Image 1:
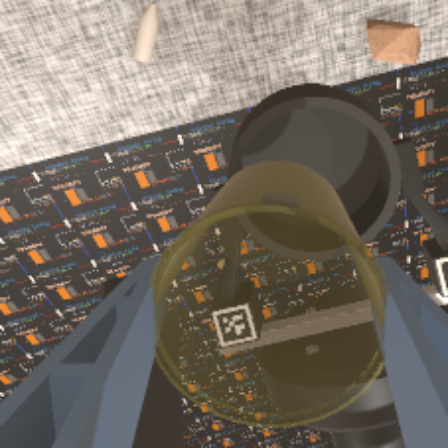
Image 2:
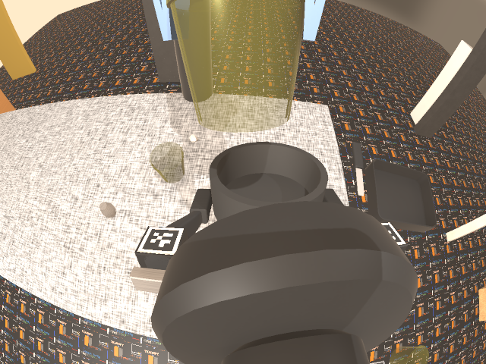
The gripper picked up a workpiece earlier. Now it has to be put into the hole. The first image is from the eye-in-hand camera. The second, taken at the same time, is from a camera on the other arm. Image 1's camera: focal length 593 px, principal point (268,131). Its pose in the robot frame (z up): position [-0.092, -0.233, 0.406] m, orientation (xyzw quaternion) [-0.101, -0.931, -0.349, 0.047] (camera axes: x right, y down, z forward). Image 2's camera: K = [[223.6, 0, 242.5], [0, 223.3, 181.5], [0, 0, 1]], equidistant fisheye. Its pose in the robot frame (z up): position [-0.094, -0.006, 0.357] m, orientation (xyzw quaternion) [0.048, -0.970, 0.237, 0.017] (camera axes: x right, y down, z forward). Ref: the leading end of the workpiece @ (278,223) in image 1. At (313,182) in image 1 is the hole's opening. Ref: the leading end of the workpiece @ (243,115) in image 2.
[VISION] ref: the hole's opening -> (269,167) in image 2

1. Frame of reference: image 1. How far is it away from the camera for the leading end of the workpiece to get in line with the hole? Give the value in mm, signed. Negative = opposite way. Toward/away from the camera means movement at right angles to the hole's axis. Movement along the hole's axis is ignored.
-2.3
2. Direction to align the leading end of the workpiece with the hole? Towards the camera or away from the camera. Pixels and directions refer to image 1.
towards
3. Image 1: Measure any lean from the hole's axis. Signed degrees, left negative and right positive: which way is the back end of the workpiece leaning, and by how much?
-2°
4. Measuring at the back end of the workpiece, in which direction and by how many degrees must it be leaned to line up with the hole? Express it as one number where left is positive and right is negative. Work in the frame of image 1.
-2°
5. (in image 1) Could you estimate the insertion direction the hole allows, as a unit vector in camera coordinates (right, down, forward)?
[0.02, -0.26, 0.96]
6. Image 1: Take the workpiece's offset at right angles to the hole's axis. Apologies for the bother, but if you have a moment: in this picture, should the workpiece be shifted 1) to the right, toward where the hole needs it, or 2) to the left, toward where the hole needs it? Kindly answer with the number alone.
1
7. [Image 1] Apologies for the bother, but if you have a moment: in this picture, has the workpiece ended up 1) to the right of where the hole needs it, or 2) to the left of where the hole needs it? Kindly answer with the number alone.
2
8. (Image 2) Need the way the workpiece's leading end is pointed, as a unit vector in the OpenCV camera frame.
[0.04, 0.81, 0.58]
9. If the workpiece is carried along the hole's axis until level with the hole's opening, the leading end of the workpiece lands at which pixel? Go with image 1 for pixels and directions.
(278,190)
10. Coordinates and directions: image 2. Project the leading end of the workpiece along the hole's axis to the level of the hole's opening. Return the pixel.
(243,167)
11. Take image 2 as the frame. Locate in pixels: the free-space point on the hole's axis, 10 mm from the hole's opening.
(270,151)
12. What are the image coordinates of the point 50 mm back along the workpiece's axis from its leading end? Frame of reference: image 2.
(238,9)
